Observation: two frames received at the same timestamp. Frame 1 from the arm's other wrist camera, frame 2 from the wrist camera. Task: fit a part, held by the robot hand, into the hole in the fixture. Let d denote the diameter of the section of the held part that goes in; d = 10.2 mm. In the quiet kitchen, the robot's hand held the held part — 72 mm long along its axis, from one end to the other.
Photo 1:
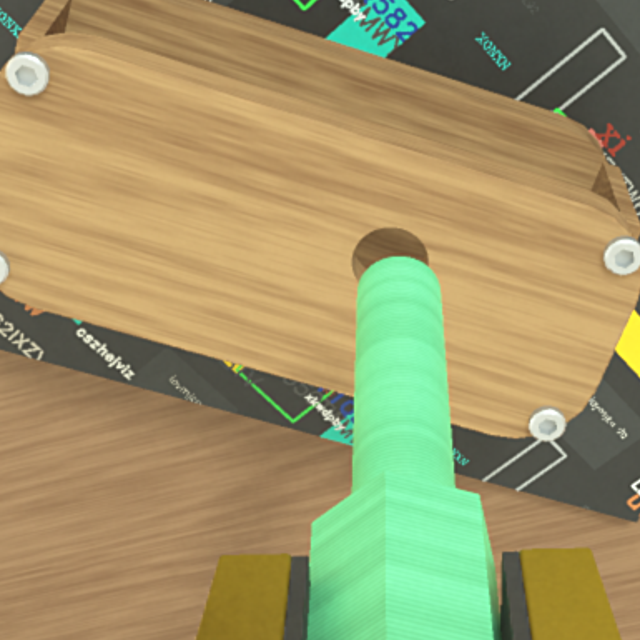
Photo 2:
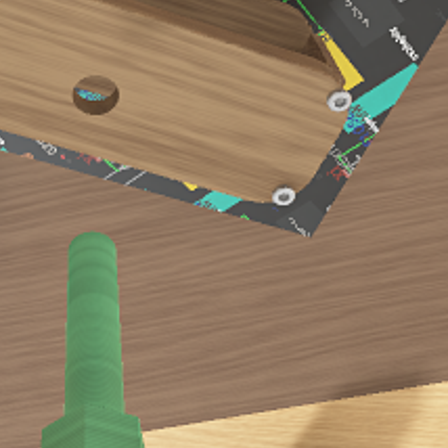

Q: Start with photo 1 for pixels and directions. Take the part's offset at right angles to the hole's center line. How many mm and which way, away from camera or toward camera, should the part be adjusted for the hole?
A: 14.9 mm away from the camera.
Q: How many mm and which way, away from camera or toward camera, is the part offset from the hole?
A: 14.9 mm toward the camera.
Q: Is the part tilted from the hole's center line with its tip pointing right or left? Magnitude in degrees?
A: left, 0.3 deg
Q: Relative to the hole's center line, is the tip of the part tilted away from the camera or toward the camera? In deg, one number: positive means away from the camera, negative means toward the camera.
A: -2.7
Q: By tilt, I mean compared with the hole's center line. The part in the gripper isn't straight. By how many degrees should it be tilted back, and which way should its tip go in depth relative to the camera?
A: 2.7°, tip away from the camera
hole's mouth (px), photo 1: (390, 262)
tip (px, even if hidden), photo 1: (398, 289)
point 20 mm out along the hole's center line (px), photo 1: (390, 326)
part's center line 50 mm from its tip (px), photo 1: (405, 559)
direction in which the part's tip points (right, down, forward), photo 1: [-0.01, -0.55, 0.83]
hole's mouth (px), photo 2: (95, 95)
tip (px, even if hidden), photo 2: (92, 247)
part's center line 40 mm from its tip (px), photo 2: (94, 401)
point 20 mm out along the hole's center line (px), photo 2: (97, 142)
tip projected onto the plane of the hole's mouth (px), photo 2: (90, 144)
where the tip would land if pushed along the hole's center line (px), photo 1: (397, 170)
